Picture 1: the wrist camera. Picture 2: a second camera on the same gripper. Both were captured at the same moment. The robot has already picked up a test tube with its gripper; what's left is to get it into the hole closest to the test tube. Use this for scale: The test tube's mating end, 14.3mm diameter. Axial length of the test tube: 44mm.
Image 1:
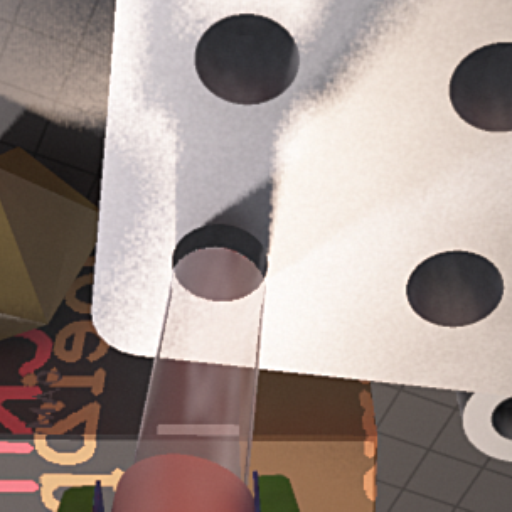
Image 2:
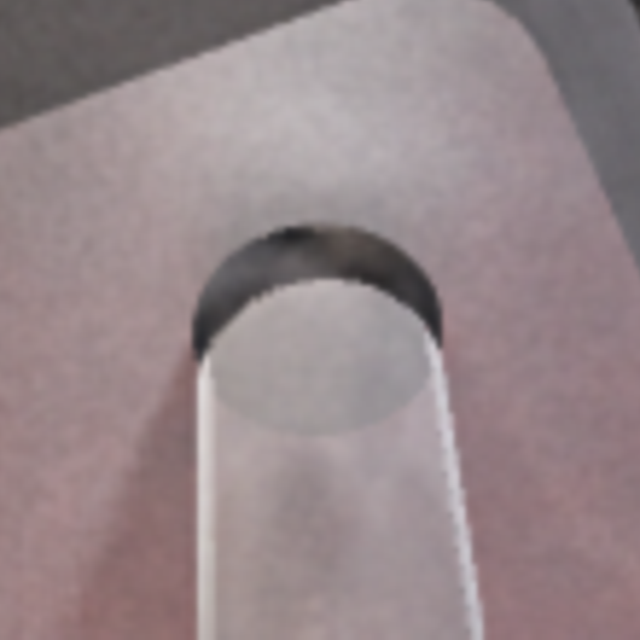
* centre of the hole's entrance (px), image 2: (317, 331)
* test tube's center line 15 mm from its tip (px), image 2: (334, 555)
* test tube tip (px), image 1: (219, 280)
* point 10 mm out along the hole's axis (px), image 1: (217, 312)
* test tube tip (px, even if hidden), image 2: (320, 380)
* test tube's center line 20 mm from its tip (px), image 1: (202, 394)
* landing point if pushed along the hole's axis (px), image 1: (219, 261)
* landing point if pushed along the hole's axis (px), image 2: (320, 335)
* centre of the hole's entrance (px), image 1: (219, 263)
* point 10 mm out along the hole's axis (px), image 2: (316, 451)
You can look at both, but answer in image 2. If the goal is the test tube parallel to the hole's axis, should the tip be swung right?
yes
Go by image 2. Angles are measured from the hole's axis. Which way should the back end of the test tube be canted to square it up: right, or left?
It should be canted left.
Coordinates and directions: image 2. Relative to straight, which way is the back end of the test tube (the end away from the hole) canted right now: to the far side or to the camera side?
Camera side
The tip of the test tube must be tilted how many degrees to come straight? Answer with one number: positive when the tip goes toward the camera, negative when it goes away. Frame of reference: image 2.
+4°
